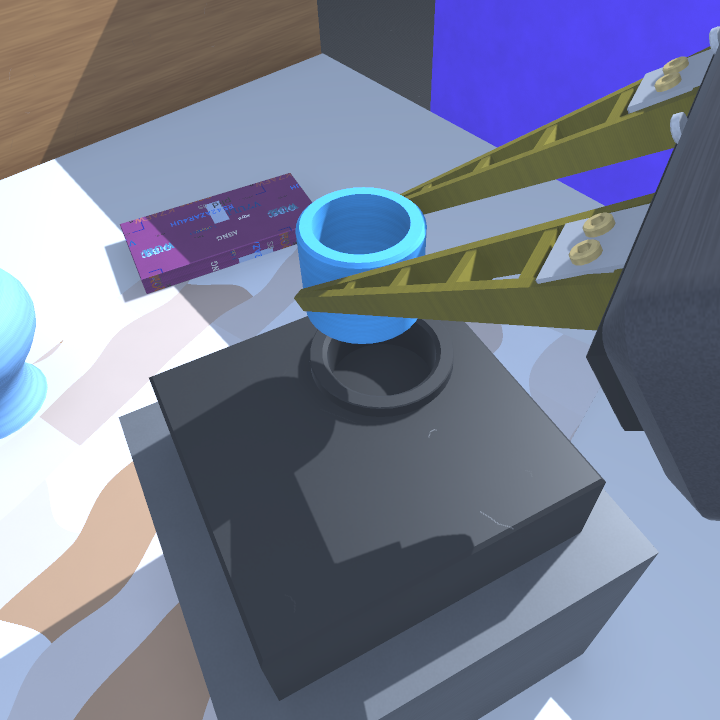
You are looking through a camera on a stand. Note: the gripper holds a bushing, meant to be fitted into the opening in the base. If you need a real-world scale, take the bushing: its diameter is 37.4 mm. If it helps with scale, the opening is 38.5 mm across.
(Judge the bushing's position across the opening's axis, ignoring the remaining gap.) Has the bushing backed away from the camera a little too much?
No
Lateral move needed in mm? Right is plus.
5 mm
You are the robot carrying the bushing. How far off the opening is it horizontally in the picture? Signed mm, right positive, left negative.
-5 mm
